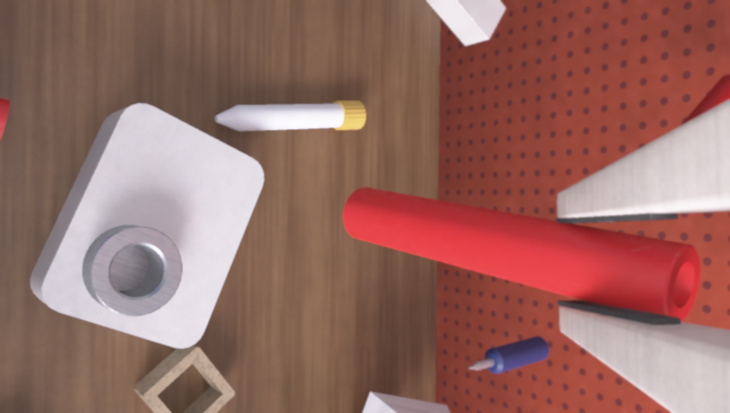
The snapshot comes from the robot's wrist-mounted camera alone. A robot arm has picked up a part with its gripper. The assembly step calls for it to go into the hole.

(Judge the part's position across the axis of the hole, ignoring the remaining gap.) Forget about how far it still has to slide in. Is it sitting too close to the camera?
No
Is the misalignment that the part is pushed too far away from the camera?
Yes
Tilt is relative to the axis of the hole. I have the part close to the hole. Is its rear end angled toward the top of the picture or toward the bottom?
Bottom
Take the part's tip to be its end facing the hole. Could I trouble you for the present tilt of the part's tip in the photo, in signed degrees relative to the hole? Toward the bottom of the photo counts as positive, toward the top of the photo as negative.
-6°
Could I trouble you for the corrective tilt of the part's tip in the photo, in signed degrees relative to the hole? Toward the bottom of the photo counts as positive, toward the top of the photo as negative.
+6°
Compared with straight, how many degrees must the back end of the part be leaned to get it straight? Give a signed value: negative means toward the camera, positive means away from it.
-7°
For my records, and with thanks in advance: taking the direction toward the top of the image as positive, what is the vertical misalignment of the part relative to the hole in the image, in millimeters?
+27.6 mm
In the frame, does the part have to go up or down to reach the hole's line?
It has to go down in the frame.
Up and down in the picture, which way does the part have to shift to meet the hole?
Down
